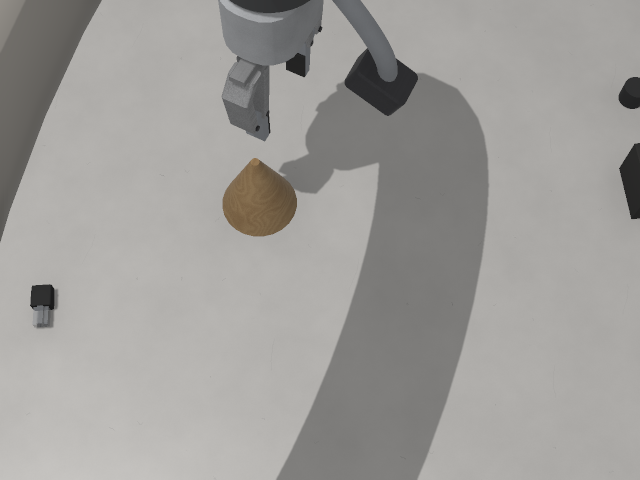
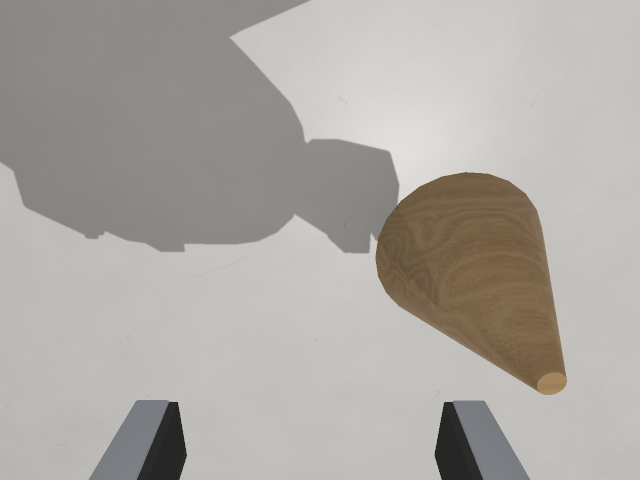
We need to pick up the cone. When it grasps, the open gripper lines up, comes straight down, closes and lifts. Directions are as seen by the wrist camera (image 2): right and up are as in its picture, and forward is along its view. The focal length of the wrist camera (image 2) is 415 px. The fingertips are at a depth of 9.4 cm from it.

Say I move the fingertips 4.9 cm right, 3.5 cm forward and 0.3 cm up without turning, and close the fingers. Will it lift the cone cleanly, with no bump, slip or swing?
No

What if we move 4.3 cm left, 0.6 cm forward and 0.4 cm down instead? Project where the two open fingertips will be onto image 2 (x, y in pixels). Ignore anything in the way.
[15, 431] and [256, 431]

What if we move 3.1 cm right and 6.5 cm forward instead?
[319, 351] and [470, 352]
